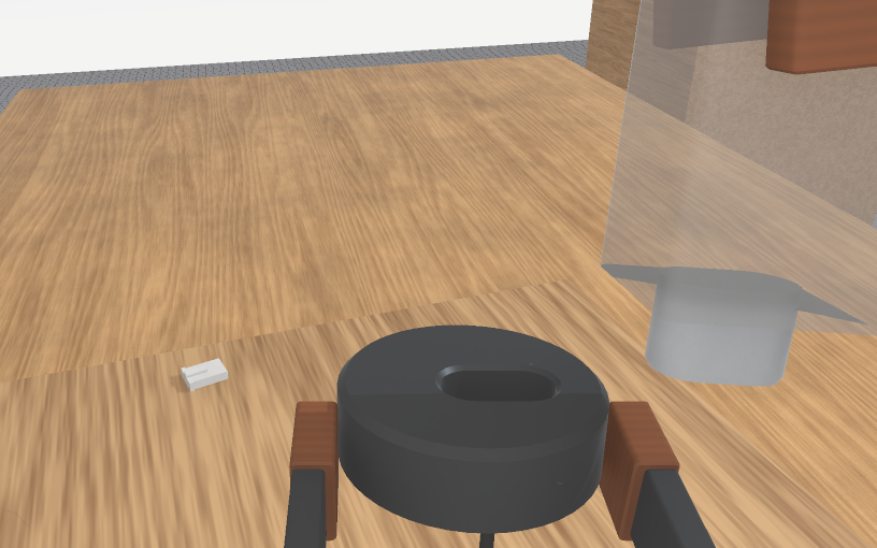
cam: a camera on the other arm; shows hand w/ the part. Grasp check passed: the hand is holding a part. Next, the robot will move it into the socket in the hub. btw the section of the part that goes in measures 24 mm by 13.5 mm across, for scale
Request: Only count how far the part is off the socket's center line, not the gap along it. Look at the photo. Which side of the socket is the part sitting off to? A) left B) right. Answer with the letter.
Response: B

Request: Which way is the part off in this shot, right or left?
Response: It's off to the right.

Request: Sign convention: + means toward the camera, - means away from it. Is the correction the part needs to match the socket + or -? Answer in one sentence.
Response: The correction is -.

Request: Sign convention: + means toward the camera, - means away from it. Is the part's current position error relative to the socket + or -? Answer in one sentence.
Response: The error is +.

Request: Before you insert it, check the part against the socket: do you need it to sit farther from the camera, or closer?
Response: Farther

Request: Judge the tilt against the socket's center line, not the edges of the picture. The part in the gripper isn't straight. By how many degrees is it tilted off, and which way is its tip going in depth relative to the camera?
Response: 5°, tip toward the camera

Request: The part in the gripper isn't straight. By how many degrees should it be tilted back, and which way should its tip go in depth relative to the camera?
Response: 5°, tip away from the camera

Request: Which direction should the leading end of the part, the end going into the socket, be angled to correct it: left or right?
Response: right
